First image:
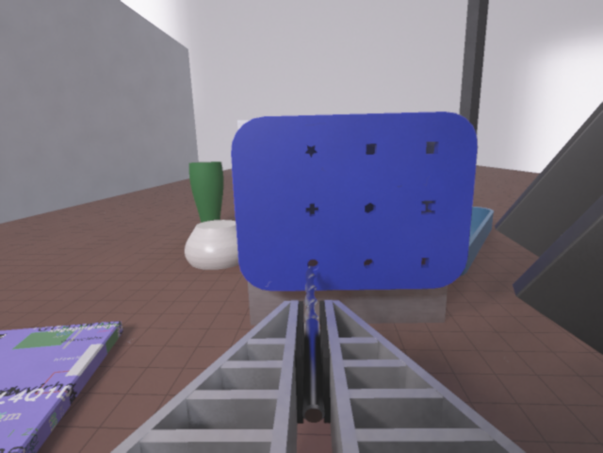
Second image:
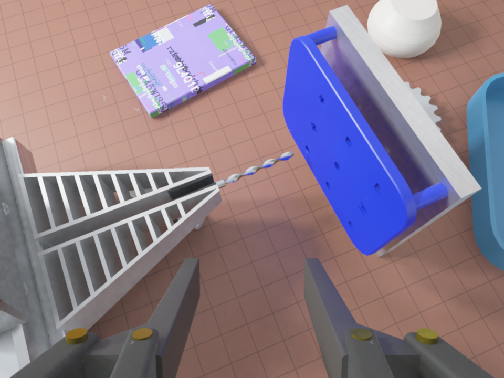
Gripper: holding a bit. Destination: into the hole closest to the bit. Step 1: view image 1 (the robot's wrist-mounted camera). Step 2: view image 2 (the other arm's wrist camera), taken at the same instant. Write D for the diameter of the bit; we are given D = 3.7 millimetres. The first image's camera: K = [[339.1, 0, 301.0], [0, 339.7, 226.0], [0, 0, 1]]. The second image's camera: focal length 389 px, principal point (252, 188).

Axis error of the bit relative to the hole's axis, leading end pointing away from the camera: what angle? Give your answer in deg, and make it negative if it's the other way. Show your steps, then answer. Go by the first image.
If it were straight, the bit would be seen about 21° from end-on
It's seen about 22° from end-on
Its rear end leans 22 - 21 = 1° farther from the camera, so its leading end points closer to the camera
So: -1

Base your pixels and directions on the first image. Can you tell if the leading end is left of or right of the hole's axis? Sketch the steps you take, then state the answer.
Leading end at (310, 271), hole at (313, 264)
Gap along the axis ≈ 7.4 mm
Pushed straight in, it lands at (310, 264)
Its miss has a component of 2.4 px left
Scale that way ≈ 2.7 px/mm
Offset = 2.4 / 2.7 = 0.9 mm
So: left

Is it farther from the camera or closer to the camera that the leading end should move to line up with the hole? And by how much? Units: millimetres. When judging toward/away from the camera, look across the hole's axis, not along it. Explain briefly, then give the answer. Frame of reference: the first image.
The first image: leading end at (310, 271), hole at (313, 264)
The second image: leading end at (293, 153), hole at (307, 149)
Let g be the gap along the axis, d the offset away from the first image's camera, and s the offset to the right in the first image
s ≈ -0.9 mm
In the first image it looks 2.2 mm out along the axis: 0.34 g + 0.94 d + 0.01 s = 2.2
In the second image it looks 7.0 mm out along the axis: 0.95 g + 0.29 d - 0.13 s = 7.0
Solving: g = 7.3 mm, d = -0.3 mm
So: farther, 0.3 mm

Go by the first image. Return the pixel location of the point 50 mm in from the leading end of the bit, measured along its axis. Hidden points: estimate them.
(312, 360)

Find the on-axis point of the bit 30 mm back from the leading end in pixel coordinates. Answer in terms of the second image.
(235, 177)

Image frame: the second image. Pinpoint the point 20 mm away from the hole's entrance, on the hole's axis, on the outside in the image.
(270, 165)

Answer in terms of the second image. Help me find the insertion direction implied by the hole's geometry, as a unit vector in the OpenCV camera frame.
[0.91, -0.38, 0.16]

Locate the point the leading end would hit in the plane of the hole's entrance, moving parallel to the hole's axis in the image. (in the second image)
(306, 147)
